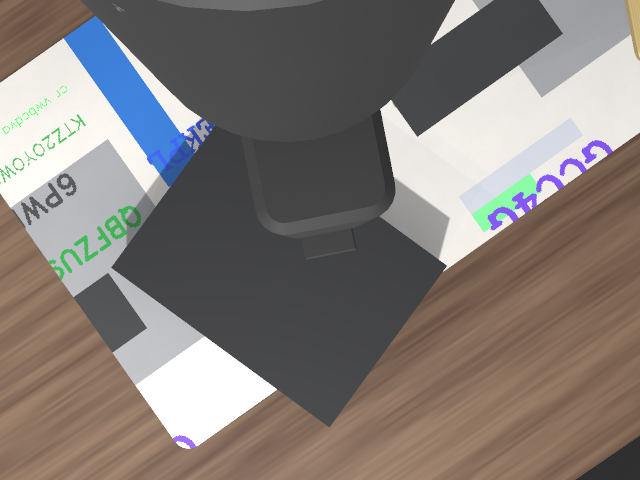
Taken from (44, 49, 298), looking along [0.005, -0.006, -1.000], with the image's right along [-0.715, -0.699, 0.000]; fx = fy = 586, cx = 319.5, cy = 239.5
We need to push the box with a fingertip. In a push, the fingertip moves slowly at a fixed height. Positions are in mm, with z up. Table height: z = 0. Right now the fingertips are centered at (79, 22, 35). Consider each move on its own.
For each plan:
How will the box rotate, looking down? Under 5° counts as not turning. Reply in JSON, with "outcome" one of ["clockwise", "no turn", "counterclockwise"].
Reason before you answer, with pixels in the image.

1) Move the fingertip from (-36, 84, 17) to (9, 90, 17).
Center of mass: (280, 265)
Path: (388, 413) to (312, 358)
Looking along the push, its line passes 26 mm left of the center of mass.
Pushing on the left turns it clockwise.
Answer: {"outcome": "clockwise"}

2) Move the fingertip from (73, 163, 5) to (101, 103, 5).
Center of mass: (280, 265)
Path: (119, 366) to (161, 242)
Looking along the push, its line passes 60 mm left of the center of mass.
Pushing on the left turns it clockwise.
Answer: {"outcome": "clockwise"}

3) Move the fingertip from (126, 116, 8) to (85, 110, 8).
Center of mass: (280, 265)
Path: (107, 226) to (175, 275)
Looking along the push, its line passes 35 mm right of the center of mass.
Pushing on the right turns it counterclockwise.
Answer: {"outcome": "counterclockwise"}
